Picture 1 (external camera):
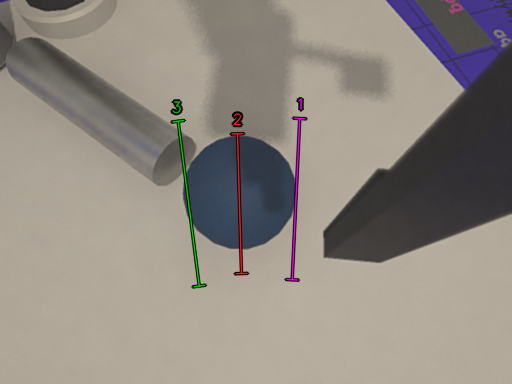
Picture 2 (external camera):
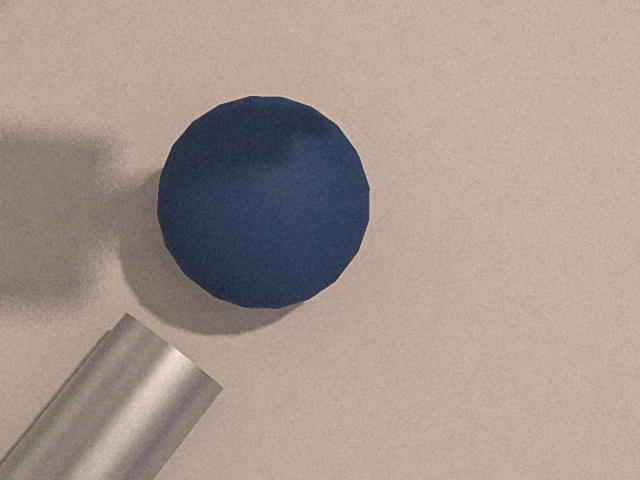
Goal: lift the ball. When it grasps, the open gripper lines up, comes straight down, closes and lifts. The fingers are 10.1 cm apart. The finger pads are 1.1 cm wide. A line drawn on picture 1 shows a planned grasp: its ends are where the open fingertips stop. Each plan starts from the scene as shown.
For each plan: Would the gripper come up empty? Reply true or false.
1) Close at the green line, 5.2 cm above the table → true
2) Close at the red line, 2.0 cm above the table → false
